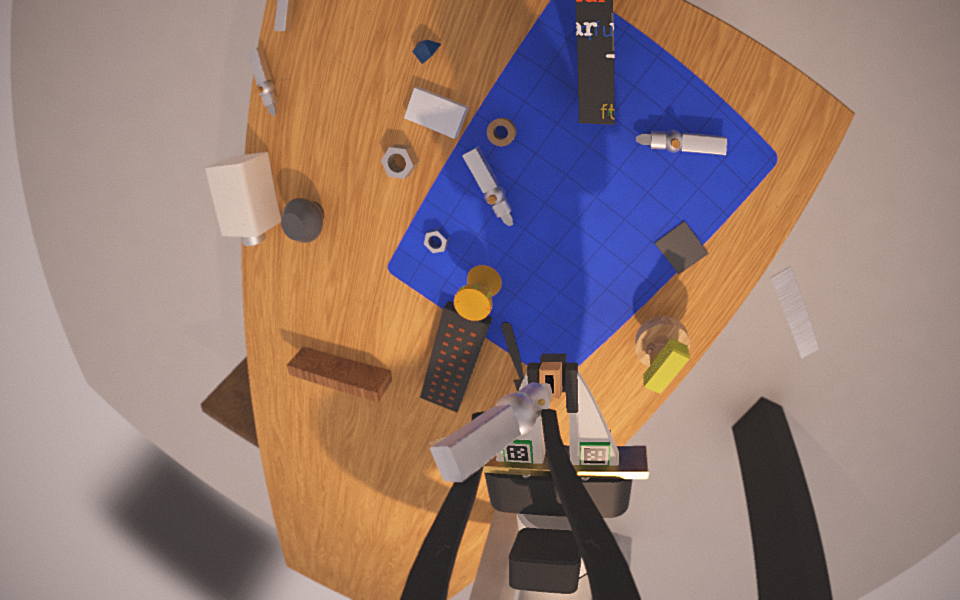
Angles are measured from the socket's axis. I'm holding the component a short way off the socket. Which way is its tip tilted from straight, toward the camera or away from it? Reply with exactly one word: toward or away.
toward

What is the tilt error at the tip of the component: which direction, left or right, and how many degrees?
Right, 18.8°

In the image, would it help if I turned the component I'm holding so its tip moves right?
No

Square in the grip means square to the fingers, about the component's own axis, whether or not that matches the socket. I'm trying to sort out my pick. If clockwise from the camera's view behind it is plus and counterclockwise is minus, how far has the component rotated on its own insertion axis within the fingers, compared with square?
-21.0°

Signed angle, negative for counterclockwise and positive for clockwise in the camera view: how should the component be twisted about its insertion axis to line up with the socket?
18.8°

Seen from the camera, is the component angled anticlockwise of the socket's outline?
Yes

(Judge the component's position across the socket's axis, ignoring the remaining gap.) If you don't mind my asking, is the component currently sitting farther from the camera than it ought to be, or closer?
closer

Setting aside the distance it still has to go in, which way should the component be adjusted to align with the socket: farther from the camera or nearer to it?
Farther

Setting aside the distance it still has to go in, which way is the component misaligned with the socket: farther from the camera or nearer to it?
Nearer
